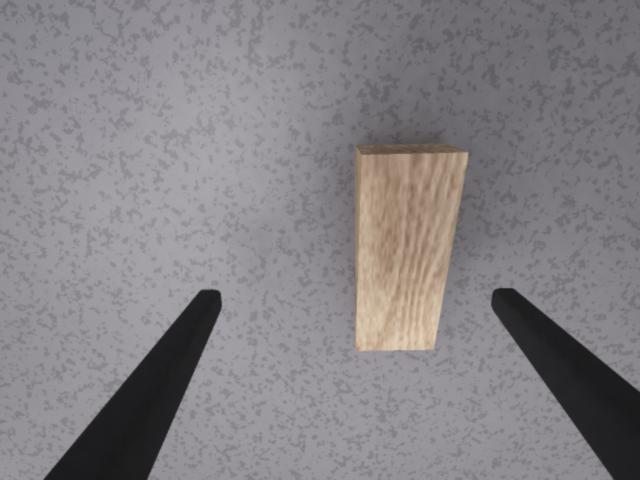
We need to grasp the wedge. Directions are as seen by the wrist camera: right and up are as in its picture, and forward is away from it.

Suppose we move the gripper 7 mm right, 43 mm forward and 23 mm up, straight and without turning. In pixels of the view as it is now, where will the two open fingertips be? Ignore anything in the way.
(261, 230) and (467, 228)

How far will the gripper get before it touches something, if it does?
About 34 mm
